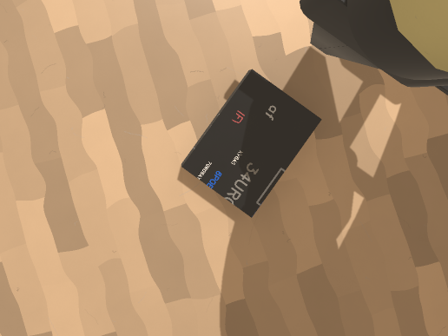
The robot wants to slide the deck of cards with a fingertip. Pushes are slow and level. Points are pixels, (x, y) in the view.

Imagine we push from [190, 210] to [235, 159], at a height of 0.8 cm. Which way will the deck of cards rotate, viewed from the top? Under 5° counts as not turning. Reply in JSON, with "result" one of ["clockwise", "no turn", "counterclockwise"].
{"result": "no turn"}
